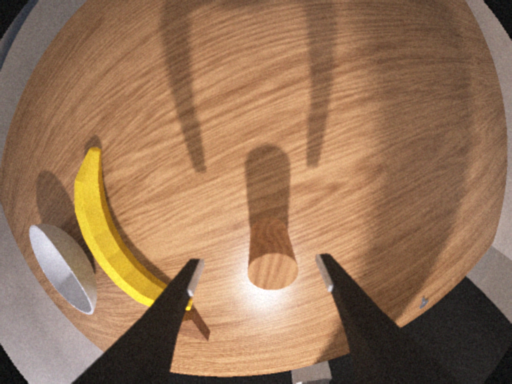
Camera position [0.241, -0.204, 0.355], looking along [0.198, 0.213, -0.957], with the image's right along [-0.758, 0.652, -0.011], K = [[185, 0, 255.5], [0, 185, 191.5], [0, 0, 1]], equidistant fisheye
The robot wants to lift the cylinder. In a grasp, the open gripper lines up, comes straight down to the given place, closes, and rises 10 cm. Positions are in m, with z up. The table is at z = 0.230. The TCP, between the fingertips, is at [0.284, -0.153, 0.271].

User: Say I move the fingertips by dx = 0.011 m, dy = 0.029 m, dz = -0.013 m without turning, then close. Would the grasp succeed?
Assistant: No.

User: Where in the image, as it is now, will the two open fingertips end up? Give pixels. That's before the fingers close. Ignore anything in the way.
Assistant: [229, 281] and [318, 276]

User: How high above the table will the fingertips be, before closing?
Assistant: 0.028 m
